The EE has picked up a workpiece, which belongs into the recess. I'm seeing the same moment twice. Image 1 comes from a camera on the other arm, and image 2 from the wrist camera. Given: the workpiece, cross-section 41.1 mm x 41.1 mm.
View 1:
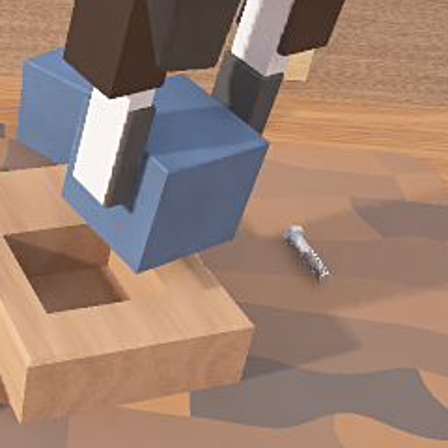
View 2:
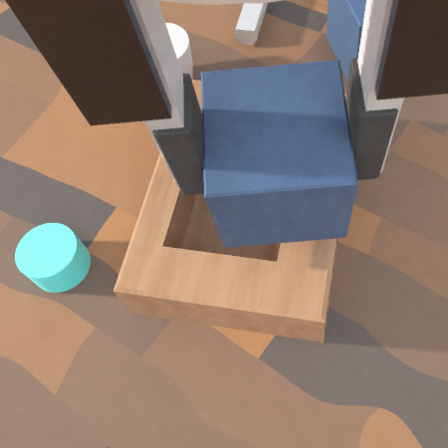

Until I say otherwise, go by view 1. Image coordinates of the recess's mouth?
(83, 263)
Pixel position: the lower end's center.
(145, 219)
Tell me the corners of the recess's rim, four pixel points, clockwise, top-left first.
(2, 235), (115, 219), (170, 293), (46, 314)
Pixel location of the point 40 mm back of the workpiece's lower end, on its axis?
(175, 120)
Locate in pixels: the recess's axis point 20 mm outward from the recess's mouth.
(91, 214)
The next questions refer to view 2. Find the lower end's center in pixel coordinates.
(280, 188)
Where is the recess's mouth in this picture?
(231, 203)
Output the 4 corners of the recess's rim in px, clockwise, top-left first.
(191, 152), (295, 164), (276, 261), (162, 246)
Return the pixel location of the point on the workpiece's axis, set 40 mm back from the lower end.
(275, 125)
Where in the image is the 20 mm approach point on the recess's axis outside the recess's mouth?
(223, 173)
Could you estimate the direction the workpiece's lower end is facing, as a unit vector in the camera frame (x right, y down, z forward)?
[0.04, 0.36, 0.93]
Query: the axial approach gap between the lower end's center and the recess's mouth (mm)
15.4 mm
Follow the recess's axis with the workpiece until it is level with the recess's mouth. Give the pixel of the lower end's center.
(282, 211)
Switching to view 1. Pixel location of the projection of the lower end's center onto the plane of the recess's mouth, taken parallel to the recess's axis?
(138, 256)
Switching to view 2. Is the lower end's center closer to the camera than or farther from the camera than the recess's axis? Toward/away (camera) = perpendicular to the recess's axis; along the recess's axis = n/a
Closer
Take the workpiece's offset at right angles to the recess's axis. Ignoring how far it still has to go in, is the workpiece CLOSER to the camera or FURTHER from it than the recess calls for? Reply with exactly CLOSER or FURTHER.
CLOSER
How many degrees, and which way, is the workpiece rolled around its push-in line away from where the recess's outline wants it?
13.9° counterclockwise.
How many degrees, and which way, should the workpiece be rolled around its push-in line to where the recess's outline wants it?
13.9° clockwise.
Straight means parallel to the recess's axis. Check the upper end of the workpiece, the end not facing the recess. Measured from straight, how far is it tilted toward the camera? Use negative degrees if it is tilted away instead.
6.8°
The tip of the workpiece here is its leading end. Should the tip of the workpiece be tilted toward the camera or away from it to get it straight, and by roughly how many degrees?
Toward the camera, 6.8°
